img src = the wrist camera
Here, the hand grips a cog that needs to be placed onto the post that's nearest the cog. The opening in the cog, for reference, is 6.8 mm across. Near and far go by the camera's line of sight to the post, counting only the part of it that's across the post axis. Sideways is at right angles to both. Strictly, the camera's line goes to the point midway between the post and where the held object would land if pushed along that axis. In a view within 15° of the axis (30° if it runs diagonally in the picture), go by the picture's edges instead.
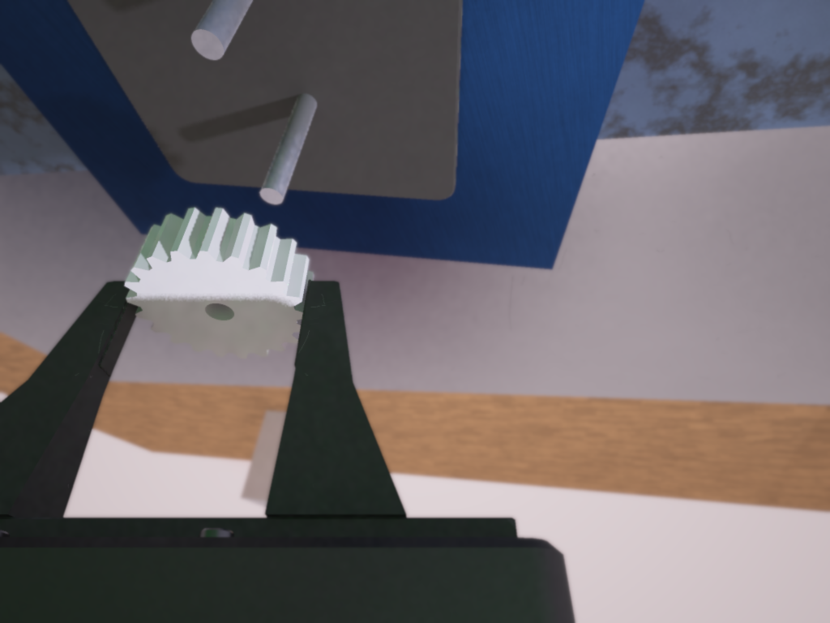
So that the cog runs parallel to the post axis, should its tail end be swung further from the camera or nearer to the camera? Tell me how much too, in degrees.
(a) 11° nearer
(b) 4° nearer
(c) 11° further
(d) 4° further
c

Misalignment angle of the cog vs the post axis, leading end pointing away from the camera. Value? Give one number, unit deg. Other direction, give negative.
11

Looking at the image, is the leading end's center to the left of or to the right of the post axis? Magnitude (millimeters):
Left, 2.6 mm

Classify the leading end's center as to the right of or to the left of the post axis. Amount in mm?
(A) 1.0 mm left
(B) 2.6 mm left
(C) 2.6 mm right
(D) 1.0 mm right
B

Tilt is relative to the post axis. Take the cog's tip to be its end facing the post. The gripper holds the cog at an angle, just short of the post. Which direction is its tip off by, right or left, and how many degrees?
Left, 3 degrees

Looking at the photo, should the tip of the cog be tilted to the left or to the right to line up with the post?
To the right.
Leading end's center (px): (232, 270)
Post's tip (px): (271, 196)
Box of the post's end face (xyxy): [260, 188, 282, 204]
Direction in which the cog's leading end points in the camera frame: [0.00, -0.79, 0.61]
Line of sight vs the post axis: 52°

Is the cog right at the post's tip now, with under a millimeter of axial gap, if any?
No
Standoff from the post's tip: 26.2 mm
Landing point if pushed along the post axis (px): (261, 194)
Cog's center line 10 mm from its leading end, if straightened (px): (219, 303)
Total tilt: 12°
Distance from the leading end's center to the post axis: 2.8 mm
